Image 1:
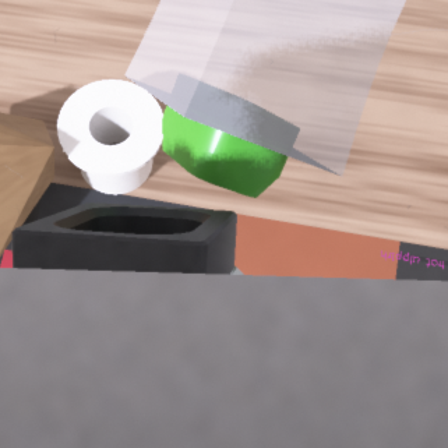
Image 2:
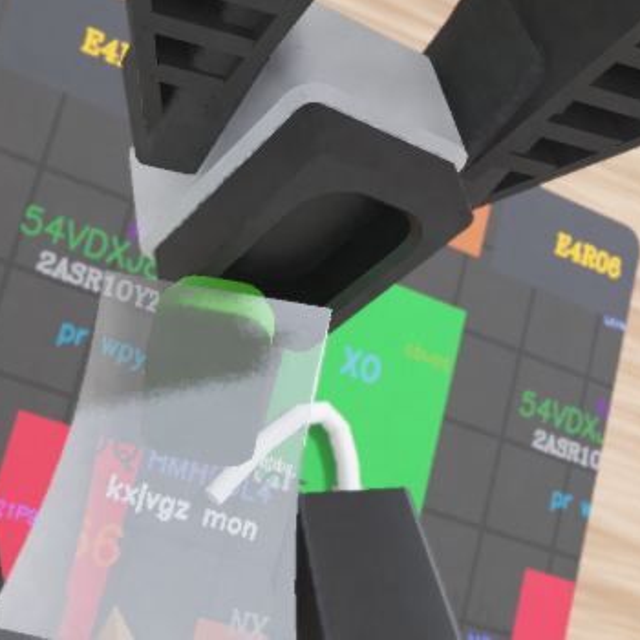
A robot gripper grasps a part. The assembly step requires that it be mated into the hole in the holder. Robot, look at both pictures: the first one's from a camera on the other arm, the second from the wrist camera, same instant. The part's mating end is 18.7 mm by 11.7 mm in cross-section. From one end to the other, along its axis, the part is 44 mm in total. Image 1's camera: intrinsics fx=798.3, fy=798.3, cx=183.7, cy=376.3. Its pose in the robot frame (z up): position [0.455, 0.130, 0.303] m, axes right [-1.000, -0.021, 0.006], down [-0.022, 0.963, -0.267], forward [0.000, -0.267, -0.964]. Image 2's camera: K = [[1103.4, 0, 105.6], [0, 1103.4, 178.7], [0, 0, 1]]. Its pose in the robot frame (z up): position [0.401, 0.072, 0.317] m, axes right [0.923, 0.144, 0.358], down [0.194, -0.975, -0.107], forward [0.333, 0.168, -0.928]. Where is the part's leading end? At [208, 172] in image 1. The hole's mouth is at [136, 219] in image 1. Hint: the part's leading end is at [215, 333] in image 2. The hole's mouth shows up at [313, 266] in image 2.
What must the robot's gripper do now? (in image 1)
Swing the part's back end 19 degrees left and 5 degrees away from the camera, pivoting on its tip. Turn it 32 degrees clockwise, as seen from its back end. Move the part 8.6 mm left and 7.5 mm toward the camera. Then guide it straight in.
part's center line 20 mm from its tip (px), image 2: [183, 487]
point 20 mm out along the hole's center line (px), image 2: [354, 437]
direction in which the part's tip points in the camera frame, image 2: [0.22, -0.58, 0.78]
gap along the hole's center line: 5.1 mm
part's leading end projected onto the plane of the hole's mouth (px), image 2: [208, 293]
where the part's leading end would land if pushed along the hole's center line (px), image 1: [206, 213]

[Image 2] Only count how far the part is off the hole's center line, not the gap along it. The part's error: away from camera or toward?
Away from the camera.

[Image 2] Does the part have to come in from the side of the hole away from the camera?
Yes

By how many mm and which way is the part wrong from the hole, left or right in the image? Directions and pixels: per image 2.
11.3 mm left

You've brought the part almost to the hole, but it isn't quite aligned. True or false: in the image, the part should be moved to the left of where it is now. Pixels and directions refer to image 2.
False

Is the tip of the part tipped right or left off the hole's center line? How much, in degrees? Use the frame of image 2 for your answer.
13 degrees right
